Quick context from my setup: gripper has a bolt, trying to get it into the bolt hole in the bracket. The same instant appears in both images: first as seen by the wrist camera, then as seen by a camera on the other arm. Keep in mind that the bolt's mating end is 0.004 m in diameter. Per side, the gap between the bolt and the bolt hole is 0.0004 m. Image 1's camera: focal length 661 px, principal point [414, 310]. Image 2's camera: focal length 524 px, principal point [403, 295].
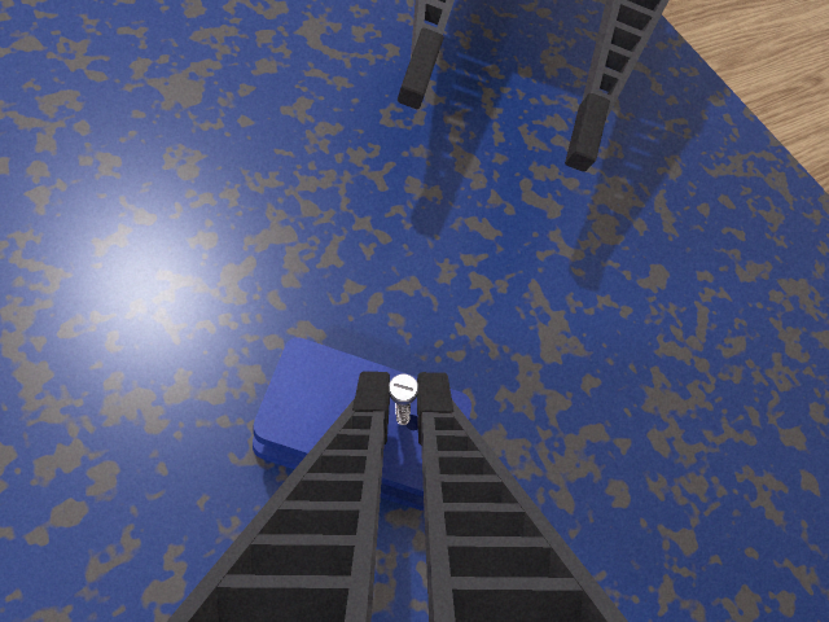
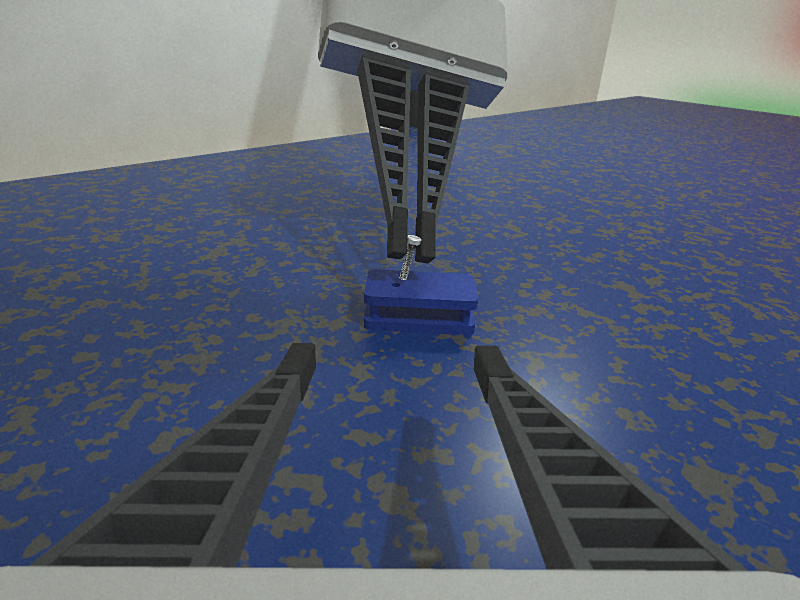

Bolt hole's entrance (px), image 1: [413, 422]
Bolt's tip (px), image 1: [403, 418]
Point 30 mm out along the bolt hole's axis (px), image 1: [439, 384]
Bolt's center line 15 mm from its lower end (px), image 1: [403, 399]
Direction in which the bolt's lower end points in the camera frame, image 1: [-0.02, 0.48, 0.88]
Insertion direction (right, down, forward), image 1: [-0.23, 0.46, 0.86]
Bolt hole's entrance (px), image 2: [395, 284]
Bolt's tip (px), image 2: [402, 278]
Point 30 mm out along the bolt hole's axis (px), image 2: [398, 231]
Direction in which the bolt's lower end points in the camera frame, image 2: [-0.25, 0.88, 0.41]
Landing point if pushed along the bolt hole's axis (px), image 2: [402, 284]
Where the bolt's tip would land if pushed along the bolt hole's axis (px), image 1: [400, 422]

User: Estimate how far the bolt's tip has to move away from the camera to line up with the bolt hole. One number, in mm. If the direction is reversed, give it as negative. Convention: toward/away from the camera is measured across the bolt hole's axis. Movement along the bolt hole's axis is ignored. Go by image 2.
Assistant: -1.1

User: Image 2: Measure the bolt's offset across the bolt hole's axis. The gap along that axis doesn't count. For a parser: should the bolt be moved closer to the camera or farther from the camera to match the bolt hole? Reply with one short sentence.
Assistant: It should be moved closer to the camera.

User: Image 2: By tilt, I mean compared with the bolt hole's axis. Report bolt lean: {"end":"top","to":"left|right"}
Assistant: {"end":"top","to":"right"}

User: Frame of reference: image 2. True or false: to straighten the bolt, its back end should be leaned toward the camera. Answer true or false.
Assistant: true

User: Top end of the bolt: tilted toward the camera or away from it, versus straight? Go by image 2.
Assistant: Away

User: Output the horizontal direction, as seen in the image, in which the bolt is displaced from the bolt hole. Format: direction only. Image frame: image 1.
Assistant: left

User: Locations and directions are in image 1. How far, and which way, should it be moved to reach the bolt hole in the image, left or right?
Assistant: 3.6 mm right
